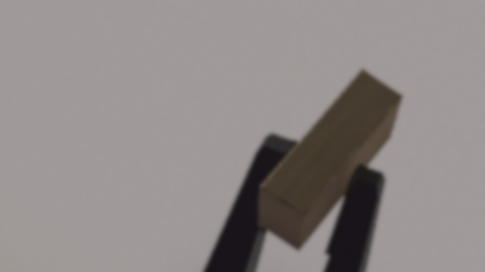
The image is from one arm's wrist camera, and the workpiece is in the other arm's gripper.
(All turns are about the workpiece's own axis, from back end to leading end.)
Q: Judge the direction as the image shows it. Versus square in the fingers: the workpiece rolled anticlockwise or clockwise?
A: Clockwise

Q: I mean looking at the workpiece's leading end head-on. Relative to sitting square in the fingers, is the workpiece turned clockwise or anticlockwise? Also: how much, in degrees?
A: 15 deg clockwise
